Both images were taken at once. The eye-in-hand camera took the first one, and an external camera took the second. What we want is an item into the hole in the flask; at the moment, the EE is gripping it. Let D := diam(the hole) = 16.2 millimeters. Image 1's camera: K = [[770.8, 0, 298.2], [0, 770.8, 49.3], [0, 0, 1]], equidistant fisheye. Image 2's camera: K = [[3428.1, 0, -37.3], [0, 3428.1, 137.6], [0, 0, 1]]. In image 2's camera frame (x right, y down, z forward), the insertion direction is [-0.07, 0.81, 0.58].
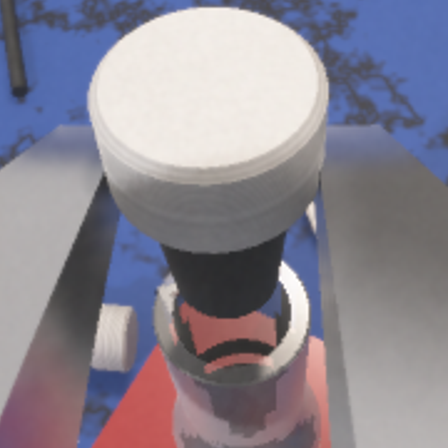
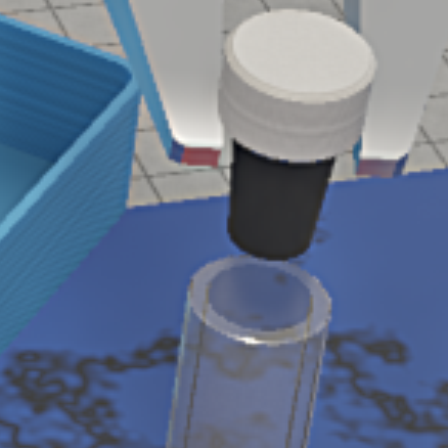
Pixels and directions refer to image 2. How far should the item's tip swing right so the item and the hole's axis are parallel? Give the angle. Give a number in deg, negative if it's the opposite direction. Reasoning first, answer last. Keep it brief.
Tip at [269, 233]
30 mm back along its center line: [297, 73]
If it were straight, that would be at [296, 66]
The difference has a component of 2.2 px right
At about 7.0 px/mm, that's 2.2 / 7.0 = 0.3 mm
Its rear end leans asin(0.3 / 30) = 1° that way, so its tip points left
Answer: 1

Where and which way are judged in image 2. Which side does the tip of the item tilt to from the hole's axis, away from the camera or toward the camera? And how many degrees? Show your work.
If it were straight, the item would be seen about 54° from end-on
It's seen about 51° from end-on
Its rear end leans 54 - 51 = 3° toward the camera, so its tip points away from the camera
Answer: away, 3°
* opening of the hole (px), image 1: [231, 311]
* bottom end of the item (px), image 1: [226, 272]
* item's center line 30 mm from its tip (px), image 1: [209, 110]
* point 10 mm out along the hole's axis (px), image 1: [227, 280]
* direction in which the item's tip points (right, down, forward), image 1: [-0.02, 0.72, 0.69]
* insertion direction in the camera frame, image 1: [-0.02, 0.68, 0.73]
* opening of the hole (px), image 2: [259, 297]
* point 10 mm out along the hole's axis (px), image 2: [268, 244]
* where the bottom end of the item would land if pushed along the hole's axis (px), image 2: [259, 297]
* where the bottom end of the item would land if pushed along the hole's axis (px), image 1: [231, 312]
